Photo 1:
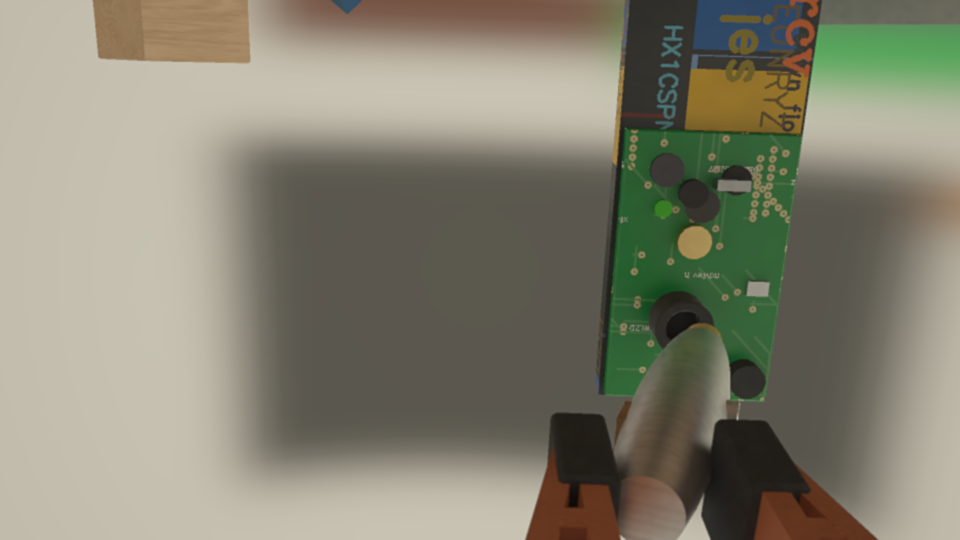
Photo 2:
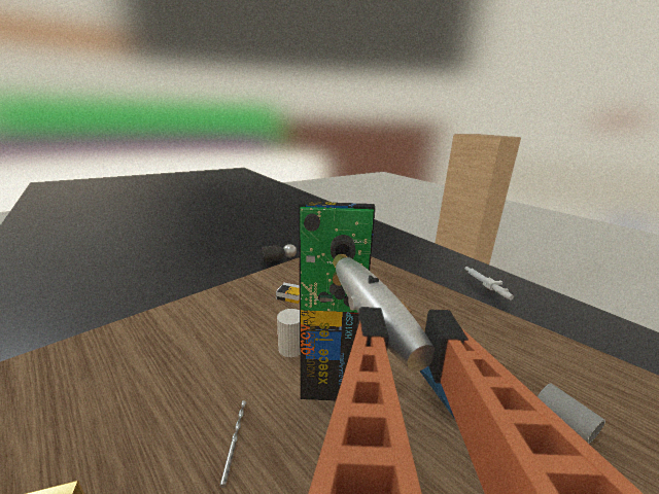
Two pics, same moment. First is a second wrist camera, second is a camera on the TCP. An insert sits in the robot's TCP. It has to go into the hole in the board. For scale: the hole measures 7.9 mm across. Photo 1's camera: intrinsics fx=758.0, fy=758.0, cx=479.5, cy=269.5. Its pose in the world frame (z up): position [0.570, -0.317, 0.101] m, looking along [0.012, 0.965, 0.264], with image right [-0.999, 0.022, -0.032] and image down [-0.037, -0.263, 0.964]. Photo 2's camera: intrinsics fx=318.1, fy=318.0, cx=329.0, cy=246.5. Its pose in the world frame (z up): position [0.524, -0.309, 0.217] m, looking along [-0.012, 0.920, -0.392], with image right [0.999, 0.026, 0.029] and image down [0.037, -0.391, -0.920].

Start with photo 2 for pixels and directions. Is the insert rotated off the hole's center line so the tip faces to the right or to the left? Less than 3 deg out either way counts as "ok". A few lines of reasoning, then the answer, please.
Tip at (340, 260)
50 mm back along its center line: (393, 324)
If it were straight, that would be at (341, 327)
The difference has a component of 53.2 px to the right
At about 3.05 px/mm, that's 53.2 / 3.05 = 17.4 mm
Its rear end leans asin(17.4 / 50) = 20° that way, so its tip points to the left
Answer: left
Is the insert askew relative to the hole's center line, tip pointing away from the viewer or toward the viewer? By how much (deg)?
toward, 2 deg
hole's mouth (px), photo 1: (685, 329)
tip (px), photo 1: (702, 340)
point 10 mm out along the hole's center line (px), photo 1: (697, 346)
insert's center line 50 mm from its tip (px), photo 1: (665, 452)
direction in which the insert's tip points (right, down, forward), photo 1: [0.37, -0.23, 0.90]
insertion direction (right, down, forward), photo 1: [0.02, -0.26, 0.96]
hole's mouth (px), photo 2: (343, 251)
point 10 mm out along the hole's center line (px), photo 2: (343, 260)
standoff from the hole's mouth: 8.6 mm
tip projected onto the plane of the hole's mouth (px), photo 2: (340, 253)
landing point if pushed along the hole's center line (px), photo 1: (692, 326)
